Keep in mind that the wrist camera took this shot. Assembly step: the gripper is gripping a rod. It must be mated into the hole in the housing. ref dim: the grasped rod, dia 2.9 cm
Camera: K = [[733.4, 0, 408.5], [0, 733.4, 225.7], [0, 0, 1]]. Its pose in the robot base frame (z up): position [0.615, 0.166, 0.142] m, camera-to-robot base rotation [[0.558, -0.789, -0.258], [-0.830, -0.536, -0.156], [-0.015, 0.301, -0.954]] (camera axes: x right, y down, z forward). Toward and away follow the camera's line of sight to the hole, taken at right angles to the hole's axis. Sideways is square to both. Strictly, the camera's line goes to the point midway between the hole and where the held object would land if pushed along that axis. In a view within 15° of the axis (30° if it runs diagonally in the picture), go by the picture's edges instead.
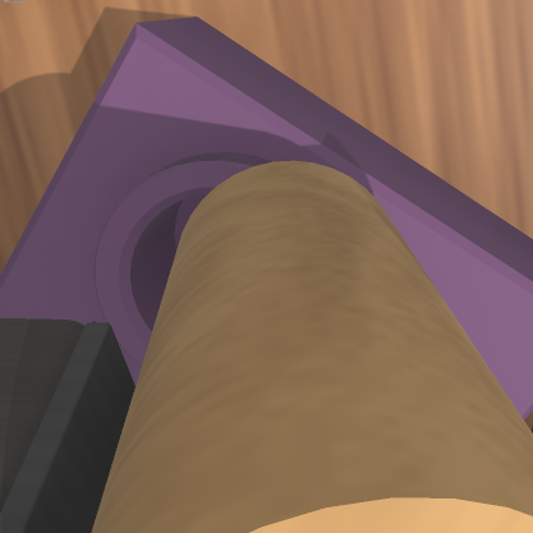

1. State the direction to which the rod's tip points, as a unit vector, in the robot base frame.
[-0.14, 0.17, -0.98]
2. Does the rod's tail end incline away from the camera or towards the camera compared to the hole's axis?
Towards
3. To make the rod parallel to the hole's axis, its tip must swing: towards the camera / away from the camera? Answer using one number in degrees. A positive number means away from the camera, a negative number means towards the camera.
-7
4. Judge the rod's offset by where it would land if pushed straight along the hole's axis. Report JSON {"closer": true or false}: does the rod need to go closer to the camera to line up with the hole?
{"closer": false}
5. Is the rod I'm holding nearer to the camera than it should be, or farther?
It's nearer than it should be.
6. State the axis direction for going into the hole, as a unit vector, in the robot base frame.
[0.00, 0.00, -1.00]
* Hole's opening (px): (222, 288)
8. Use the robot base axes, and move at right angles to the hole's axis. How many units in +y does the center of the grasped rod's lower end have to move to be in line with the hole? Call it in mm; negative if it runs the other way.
6.2
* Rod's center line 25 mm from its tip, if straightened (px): (248, 360)
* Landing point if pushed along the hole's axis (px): (306, 236)
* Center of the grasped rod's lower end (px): (291, 269)
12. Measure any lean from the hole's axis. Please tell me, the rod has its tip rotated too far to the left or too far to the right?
Too far to the left.
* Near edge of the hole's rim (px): (267, 210)
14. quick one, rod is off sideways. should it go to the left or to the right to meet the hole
to the left
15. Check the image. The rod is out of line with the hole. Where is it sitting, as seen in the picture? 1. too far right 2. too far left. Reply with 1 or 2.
1
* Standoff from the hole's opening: 13.7 mm
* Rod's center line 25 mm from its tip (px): (304, 353)
